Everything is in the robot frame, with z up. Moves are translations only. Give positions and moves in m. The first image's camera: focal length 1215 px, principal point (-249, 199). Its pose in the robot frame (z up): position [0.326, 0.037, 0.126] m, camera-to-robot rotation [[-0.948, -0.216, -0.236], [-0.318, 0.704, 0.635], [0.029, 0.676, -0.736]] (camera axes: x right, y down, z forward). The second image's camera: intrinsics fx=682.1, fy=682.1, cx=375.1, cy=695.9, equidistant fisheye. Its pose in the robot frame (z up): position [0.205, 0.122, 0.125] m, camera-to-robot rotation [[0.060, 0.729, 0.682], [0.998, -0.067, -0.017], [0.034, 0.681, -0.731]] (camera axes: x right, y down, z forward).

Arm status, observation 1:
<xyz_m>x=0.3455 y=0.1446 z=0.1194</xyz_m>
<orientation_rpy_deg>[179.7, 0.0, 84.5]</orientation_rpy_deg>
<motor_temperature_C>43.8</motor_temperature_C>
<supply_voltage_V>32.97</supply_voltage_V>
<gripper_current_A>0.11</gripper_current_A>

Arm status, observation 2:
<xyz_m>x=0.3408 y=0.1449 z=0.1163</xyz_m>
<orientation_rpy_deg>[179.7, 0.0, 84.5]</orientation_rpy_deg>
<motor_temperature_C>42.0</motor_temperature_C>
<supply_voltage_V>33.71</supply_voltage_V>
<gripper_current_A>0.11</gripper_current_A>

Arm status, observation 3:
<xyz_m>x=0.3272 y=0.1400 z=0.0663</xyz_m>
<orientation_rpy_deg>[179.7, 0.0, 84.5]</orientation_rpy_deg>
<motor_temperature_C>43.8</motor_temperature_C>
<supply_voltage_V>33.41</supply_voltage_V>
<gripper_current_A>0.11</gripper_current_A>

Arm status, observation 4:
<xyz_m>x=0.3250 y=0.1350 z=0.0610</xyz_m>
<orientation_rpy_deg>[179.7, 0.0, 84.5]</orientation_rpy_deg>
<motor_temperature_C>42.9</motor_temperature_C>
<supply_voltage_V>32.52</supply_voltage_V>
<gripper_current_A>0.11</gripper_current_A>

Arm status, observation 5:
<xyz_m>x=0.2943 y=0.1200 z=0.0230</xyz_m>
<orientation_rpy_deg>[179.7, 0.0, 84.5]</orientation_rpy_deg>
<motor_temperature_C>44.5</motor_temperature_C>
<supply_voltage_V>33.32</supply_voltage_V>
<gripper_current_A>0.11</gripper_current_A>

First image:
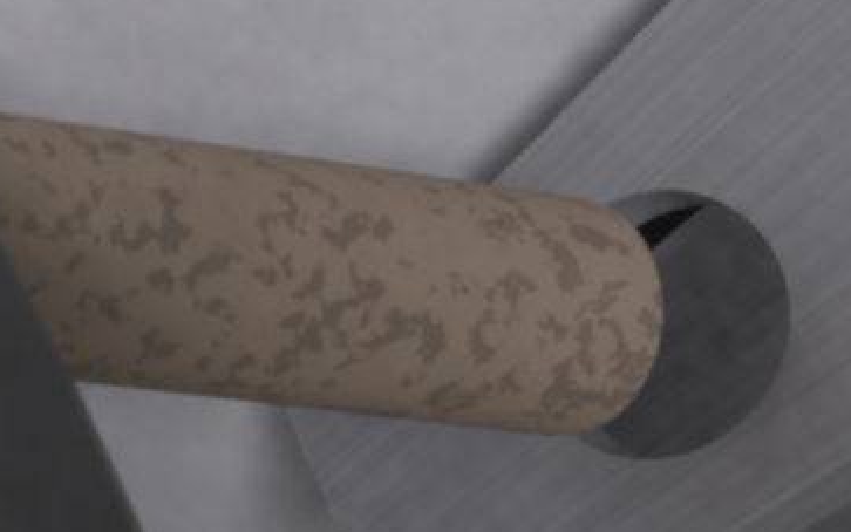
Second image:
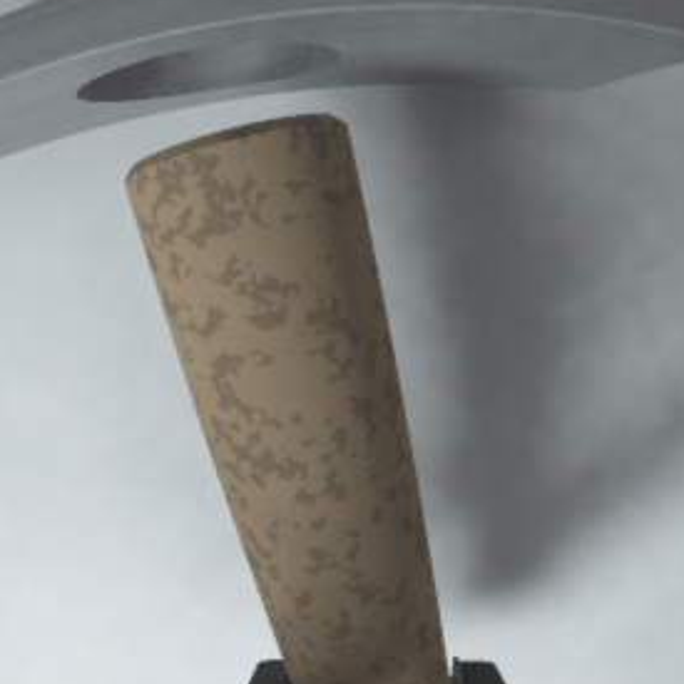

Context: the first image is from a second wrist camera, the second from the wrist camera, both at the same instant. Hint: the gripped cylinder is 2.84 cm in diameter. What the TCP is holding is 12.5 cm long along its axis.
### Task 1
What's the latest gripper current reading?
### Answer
0.11 A
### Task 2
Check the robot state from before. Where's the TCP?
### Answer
x=0.2943 y=0.1200 z=0.0230
